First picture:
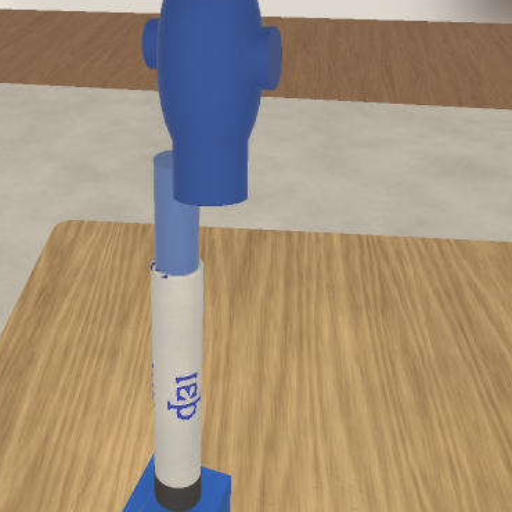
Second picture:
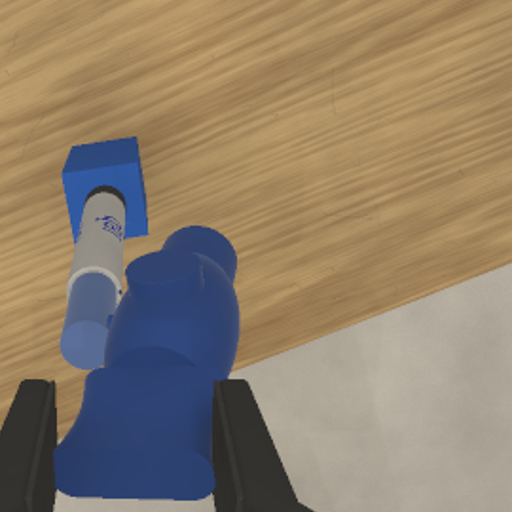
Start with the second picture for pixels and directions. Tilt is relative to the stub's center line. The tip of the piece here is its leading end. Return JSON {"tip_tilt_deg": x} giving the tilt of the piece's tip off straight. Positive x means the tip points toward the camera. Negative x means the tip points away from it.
{"tip_tilt_deg": 7.4}
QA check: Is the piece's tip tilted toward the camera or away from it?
The tip is tilted 7.4° toward the camera.
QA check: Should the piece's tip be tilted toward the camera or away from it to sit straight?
The tip should be tilted 7.4° away from the camera.
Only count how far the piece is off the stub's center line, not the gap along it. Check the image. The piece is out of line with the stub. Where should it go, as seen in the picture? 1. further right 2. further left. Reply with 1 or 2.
2
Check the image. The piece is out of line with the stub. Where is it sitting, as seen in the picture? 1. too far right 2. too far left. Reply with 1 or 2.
1
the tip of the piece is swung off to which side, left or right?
right
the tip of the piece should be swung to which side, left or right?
left
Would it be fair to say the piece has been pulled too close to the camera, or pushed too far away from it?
pulled
